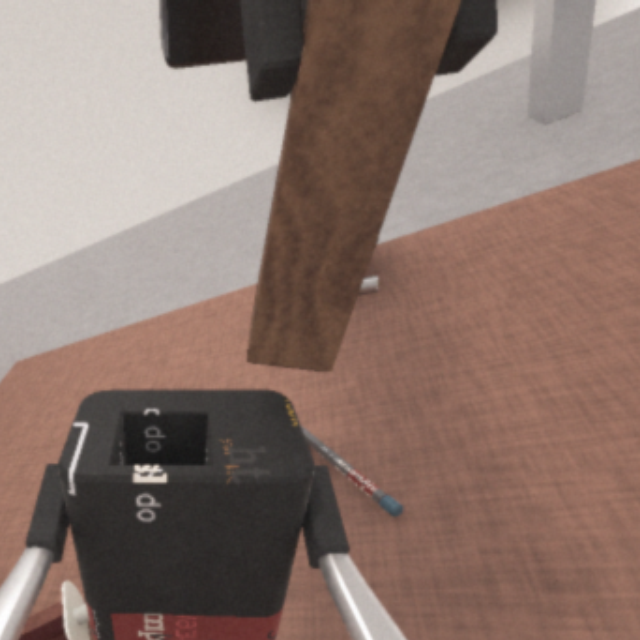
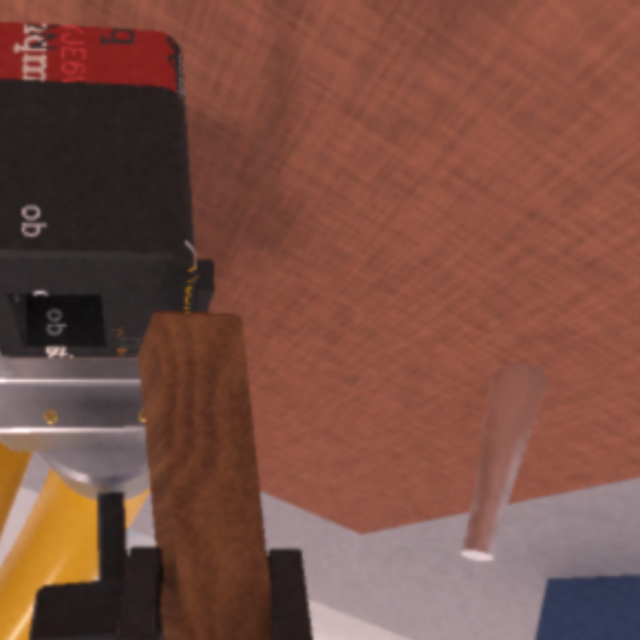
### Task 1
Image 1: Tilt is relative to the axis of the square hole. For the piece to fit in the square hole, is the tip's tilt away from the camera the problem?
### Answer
Yes
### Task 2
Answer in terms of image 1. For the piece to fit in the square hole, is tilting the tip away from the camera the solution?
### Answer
No
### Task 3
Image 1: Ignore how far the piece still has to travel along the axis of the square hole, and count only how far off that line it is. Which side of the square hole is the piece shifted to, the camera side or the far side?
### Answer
The far side, 18.6 mm.
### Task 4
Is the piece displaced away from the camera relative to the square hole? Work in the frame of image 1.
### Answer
Yes
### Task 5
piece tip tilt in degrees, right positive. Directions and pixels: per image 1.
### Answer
-4.1
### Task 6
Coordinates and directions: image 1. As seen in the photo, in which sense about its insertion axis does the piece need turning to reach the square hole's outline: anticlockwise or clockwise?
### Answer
anticlockwise
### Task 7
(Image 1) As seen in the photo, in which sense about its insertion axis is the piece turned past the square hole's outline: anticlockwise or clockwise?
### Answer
clockwise
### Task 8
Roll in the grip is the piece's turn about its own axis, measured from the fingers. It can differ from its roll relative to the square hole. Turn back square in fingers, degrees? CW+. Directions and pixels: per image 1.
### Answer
-17.4°
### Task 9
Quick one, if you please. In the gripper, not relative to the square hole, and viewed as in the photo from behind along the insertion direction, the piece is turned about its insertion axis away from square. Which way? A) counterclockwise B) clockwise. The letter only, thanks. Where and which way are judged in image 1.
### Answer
B
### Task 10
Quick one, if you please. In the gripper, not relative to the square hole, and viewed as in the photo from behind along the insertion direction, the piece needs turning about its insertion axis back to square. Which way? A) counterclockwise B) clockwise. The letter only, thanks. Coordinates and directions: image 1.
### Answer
A
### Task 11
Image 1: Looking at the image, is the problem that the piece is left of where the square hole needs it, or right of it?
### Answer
It's right of it.
